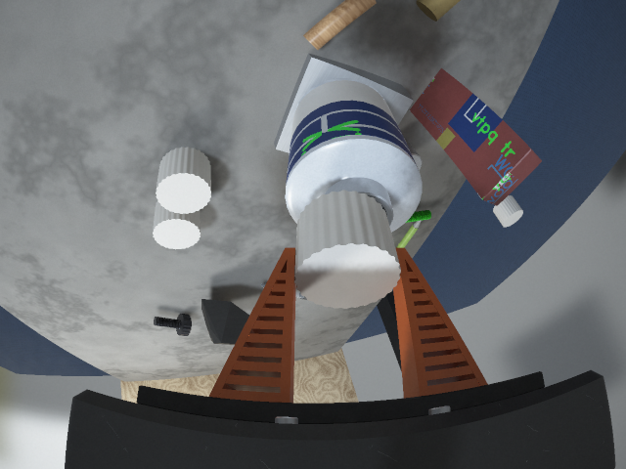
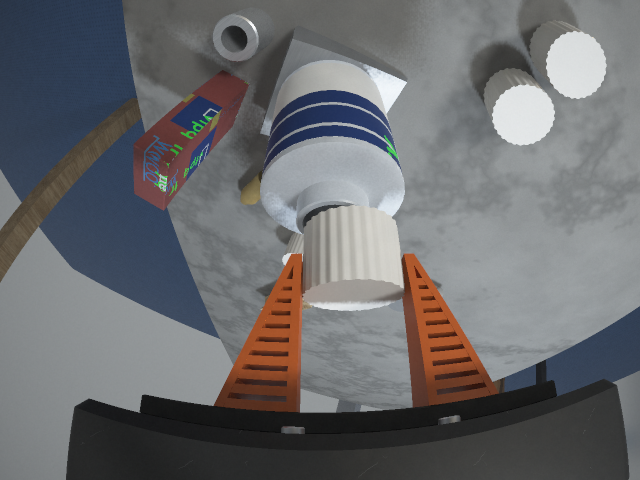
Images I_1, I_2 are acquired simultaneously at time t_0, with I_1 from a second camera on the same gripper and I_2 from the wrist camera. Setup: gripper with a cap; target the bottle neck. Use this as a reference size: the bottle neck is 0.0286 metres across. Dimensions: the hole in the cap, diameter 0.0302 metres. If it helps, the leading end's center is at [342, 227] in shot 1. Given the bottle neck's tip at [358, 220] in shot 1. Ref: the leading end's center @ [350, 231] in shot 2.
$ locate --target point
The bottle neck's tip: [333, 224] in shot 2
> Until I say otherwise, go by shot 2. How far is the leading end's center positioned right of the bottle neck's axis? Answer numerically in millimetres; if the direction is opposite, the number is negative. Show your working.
Leading end at [350, 231], bottle neck at [333, 224]
Gap along the axis ≈ 3.5 mm
Pushed straight on, it lands at [350, 224]
Its miss has a component of 16.7 px right
Scale that way ≈ 2.63 px/mm
Offset = 16.7 / 2.63 = 6.3 mm
Answer: 6.3

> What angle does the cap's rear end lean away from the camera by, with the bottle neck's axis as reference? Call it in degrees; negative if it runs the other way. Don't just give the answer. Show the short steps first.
If it were straight, the cap would be seen about 56° from end-on
It's seen about 60° from end-on
Its rear end leans 60 - 56 = 4° away from the camera, so its leading end points toward the camera
Answer: 4

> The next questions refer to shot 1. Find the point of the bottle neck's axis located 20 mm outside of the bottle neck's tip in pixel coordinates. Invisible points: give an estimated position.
[363, 261]

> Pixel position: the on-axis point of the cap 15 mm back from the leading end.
[345, 256]

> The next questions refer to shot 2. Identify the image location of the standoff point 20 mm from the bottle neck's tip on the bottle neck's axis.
[334, 271]

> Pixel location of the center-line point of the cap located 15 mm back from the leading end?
[352, 268]

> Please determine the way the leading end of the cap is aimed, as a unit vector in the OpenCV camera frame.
[0.00, -0.88, 0.48]

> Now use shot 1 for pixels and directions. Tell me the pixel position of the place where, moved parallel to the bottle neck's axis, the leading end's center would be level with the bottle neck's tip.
[342, 220]
